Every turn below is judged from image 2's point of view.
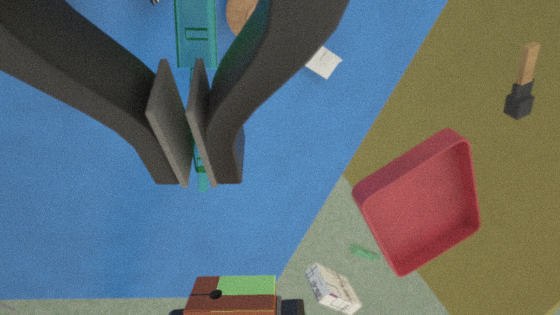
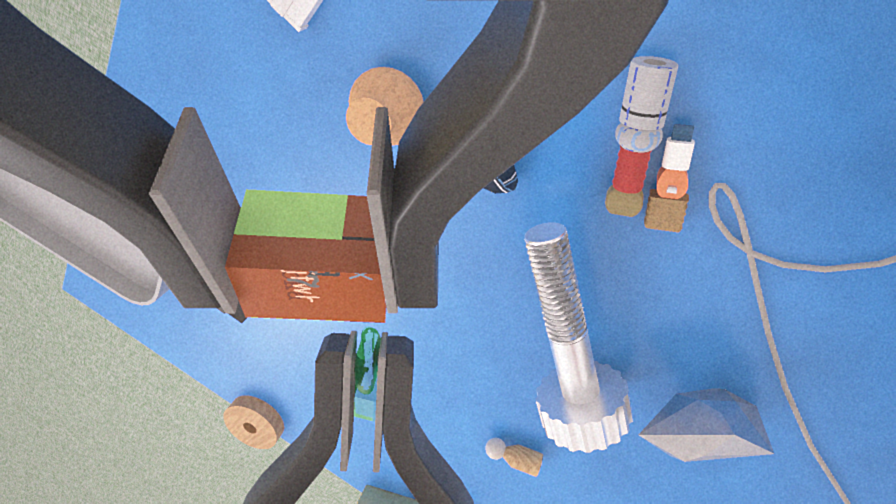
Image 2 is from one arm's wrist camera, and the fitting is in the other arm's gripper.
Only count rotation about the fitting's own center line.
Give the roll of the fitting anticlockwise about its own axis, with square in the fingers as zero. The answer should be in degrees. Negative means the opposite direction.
-12.0
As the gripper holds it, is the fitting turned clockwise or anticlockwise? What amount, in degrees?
Clockwise, 12.0°
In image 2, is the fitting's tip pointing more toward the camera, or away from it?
Toward
